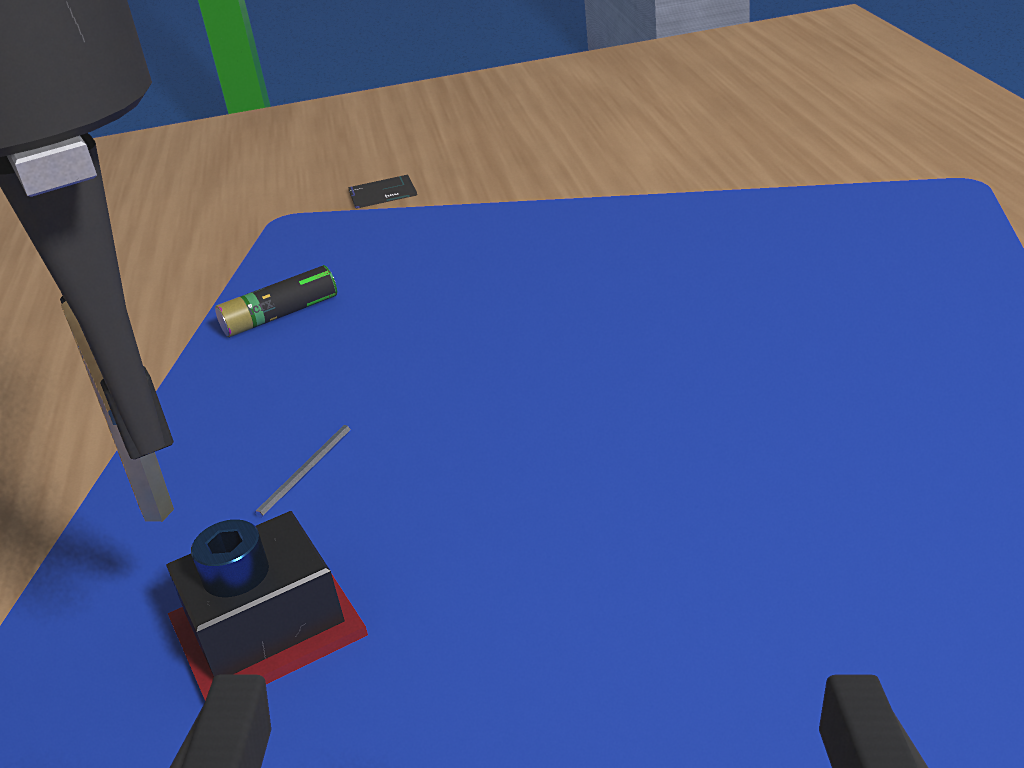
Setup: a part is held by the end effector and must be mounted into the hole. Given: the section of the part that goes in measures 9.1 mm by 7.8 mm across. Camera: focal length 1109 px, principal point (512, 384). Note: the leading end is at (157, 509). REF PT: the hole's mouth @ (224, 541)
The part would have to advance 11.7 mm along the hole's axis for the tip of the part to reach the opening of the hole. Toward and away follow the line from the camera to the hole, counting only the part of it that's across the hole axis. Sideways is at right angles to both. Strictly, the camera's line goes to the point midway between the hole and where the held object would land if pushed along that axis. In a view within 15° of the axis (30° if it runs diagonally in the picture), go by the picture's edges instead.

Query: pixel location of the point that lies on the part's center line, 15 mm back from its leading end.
(146, 479)
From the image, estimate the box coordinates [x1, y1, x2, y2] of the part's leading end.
[142, 498, 171, 520]
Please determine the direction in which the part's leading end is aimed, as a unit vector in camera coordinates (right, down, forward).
[-0.06, 0.61, 0.79]
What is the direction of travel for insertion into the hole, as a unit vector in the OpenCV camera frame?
[0.11, 0.82, 0.56]
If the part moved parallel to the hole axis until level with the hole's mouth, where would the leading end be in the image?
(169, 542)
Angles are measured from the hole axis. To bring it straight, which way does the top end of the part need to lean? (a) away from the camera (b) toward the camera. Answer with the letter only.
a
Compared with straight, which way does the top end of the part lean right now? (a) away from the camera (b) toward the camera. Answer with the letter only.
b
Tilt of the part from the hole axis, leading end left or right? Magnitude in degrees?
left, 1.2°
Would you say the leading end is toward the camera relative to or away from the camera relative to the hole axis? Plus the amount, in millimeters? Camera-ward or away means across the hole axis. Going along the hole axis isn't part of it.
away, 8.0 mm
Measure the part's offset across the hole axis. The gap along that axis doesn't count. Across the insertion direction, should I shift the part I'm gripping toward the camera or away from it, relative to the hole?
I should shift it toward the camera.
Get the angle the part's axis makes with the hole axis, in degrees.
20.7°
